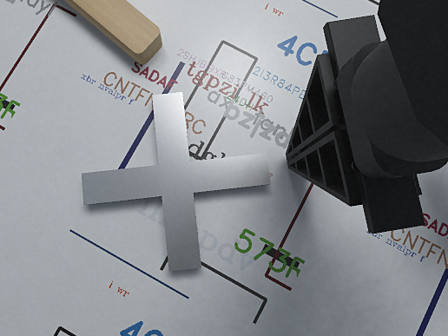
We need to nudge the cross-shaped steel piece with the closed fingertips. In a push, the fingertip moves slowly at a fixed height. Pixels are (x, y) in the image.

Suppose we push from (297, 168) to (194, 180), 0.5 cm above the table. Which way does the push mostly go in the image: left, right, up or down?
left

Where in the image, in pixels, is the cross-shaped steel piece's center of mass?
(176, 179)

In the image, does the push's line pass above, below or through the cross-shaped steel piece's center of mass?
Through it

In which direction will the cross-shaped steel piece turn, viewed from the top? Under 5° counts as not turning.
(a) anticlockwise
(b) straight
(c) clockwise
b
